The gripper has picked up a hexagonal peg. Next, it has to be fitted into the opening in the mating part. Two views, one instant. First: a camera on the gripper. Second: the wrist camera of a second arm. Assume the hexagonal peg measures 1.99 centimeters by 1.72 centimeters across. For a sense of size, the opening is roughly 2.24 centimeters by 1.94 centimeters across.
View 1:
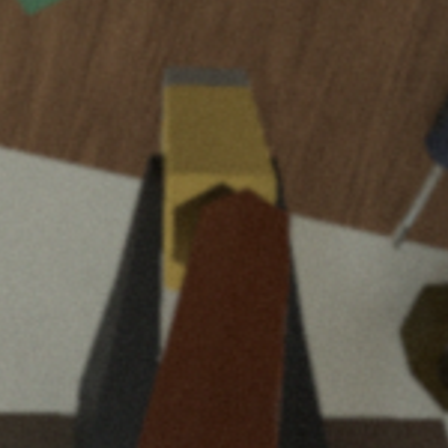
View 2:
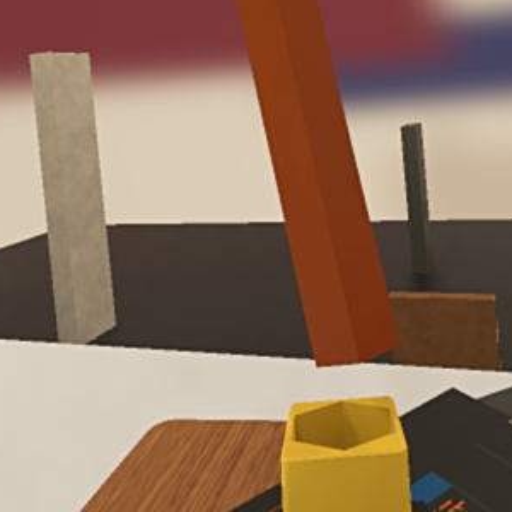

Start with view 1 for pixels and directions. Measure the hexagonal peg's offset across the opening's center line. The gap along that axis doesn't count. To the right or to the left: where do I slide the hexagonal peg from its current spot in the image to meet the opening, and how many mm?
To the left, 5 mm
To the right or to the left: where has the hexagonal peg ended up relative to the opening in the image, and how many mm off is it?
To the right, 5 mm
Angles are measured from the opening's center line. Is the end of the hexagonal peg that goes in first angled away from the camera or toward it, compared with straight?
away
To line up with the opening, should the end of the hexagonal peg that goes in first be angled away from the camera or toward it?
toward
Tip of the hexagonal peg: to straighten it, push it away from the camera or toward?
Toward
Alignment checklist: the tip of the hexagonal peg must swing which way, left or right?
left
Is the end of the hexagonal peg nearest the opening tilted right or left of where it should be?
right
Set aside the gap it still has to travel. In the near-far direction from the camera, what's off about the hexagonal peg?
It's too near the camera.
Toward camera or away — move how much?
5 mm away from the camera.
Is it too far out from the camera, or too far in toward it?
Too far in toward the camera, 5 mm.
